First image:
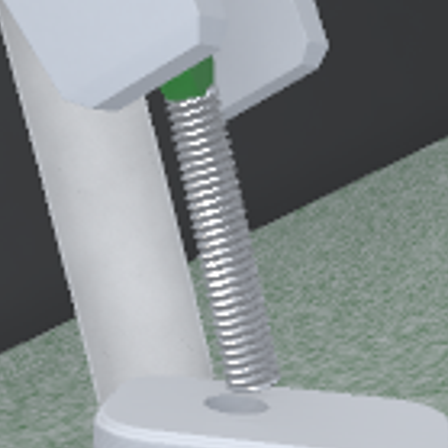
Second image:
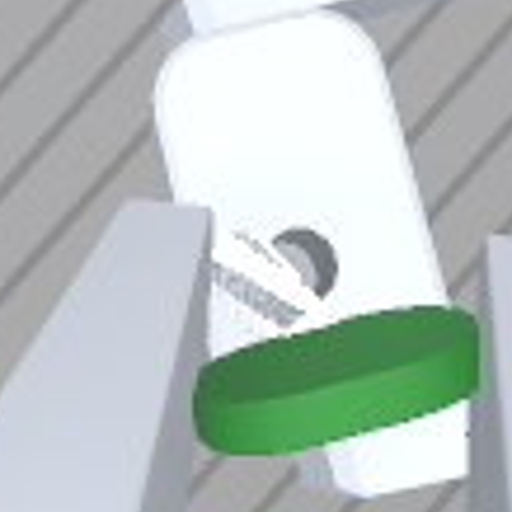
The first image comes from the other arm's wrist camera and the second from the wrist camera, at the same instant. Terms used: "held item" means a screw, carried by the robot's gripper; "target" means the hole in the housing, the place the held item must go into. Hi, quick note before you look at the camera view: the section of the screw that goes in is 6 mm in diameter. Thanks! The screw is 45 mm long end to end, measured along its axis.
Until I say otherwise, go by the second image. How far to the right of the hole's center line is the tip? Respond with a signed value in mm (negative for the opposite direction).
-5
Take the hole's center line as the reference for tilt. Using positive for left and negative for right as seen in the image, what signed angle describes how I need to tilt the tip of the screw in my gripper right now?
-7°
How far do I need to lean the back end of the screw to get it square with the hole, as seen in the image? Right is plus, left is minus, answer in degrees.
-7°
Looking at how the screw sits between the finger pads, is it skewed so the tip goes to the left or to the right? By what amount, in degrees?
14 degrees left
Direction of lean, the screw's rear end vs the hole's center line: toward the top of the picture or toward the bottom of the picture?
Down
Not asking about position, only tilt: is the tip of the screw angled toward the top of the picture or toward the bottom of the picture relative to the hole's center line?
Up
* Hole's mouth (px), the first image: (236, 404)
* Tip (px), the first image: (254, 383)
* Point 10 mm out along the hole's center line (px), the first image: (242, 307)
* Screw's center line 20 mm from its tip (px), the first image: (214, 200)
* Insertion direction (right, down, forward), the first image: [-0.06, 1.00, 0.08]
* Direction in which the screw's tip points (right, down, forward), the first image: [0.21, 0.97, 0.09]
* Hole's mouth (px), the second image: (300, 266)
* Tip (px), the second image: (239, 265)
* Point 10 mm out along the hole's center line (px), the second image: (309, 260)
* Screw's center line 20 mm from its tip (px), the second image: (284, 317)
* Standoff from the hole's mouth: 1 mm
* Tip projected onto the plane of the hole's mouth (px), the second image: (238, 266)
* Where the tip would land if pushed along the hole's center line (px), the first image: (253, 392)
